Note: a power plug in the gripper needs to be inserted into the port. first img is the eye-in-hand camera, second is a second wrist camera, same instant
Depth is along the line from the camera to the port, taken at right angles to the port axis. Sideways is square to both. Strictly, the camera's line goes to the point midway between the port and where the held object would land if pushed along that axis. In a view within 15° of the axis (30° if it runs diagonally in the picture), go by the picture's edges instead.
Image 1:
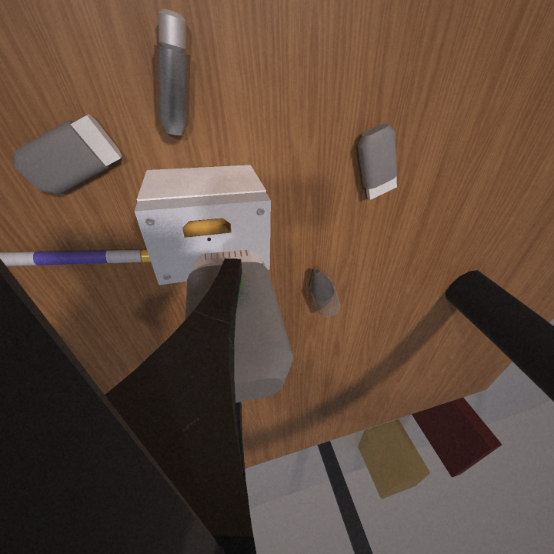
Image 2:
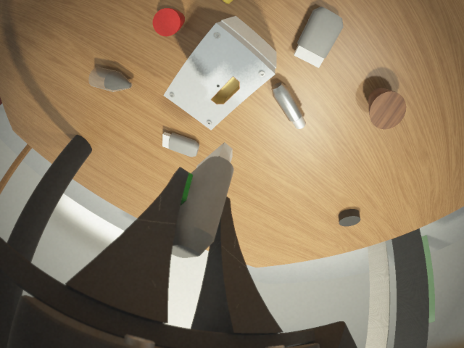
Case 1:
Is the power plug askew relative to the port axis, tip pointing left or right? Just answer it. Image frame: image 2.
right

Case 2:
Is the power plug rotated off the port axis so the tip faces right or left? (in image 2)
right

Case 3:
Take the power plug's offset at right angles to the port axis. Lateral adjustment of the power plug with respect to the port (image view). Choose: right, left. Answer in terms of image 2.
Left

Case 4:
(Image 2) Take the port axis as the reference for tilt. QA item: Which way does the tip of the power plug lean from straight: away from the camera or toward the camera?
The tip leans 3° away from the camera.

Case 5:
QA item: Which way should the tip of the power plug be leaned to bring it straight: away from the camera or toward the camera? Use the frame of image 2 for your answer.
The tip should be leaned 3° toward the camera.

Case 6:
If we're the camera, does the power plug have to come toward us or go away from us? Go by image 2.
toward us

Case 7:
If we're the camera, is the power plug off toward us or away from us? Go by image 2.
away from us
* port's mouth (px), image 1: [207, 227]
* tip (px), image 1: [226, 260]
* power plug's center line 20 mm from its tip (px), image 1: [231, 299]
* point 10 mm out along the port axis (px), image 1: [208, 237]
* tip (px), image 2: [216, 158]
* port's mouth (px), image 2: [226, 92]
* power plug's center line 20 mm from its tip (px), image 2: [204, 189]
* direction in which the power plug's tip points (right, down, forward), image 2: [0.21, -0.72, 0.67]
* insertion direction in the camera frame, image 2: [0.20, -0.76, 0.62]
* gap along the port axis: 48.9 mm
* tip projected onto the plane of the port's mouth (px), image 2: [234, 108]
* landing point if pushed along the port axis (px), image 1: [215, 204]
